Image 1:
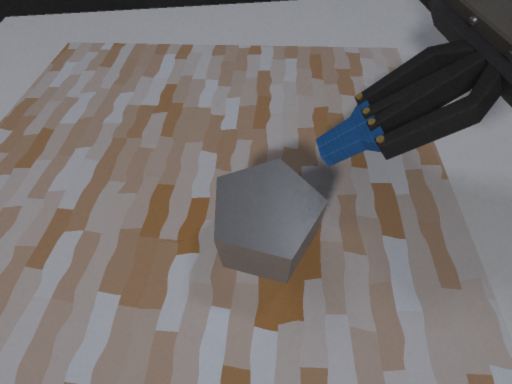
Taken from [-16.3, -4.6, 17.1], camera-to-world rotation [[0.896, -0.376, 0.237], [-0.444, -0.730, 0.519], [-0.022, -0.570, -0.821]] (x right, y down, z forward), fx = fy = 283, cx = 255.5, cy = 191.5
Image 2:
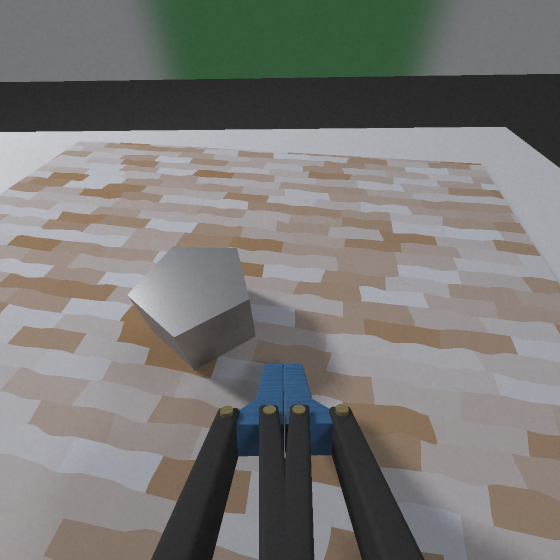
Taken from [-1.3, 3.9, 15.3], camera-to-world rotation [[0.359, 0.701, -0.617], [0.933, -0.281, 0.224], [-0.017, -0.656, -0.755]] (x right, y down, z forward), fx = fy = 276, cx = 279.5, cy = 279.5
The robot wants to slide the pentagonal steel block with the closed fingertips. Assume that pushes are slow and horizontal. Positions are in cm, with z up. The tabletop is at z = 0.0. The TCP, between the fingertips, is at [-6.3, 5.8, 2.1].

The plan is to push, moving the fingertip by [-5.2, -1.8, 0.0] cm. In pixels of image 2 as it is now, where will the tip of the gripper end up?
[223, 305]

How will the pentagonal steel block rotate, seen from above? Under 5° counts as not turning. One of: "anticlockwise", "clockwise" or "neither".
anticlockwise

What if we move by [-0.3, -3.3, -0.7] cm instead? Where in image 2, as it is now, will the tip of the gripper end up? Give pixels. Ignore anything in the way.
[219, 400]

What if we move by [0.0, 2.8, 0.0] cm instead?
[333, 356]

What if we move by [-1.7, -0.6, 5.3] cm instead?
[250, 285]

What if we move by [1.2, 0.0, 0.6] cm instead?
[293, 395]

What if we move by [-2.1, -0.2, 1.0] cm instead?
[265, 331]

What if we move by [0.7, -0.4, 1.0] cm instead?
[281, 383]
